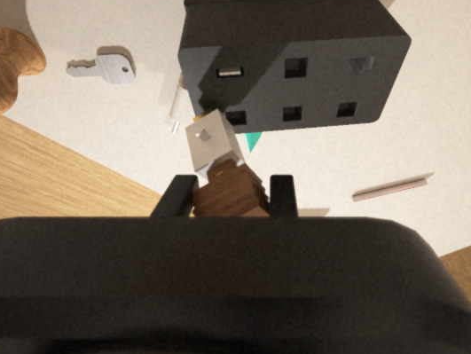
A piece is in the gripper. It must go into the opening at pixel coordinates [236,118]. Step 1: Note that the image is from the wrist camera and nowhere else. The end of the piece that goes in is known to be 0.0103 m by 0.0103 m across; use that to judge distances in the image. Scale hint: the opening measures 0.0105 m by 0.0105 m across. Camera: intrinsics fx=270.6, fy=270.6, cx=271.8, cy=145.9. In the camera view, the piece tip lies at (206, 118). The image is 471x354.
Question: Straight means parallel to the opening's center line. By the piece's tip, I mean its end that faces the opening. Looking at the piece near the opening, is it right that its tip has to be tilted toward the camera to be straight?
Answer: Yes
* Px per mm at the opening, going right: 1.9
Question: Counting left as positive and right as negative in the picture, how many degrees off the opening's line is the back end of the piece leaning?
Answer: -13.4°
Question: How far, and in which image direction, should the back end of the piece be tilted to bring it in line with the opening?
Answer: 13.4° to the left
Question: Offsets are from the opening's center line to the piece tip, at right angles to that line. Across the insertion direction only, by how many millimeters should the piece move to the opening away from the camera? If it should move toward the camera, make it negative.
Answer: +2 mm
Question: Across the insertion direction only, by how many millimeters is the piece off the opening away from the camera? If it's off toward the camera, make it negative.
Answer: -2 mm
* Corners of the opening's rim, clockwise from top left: (225, 112), (245, 110), (246, 124), (227, 126)
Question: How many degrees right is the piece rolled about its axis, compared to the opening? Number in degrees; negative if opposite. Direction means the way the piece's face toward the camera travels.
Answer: -21.9
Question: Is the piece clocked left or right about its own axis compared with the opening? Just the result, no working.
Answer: Left
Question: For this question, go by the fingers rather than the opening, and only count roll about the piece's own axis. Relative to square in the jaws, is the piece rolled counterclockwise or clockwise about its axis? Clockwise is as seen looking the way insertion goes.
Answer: Counterclockwise
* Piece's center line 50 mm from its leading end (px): (230, 198)
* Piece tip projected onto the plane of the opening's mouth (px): (207, 114)
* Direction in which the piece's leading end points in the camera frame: [-0.34, -0.71, 0.62]
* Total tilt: 13.8°
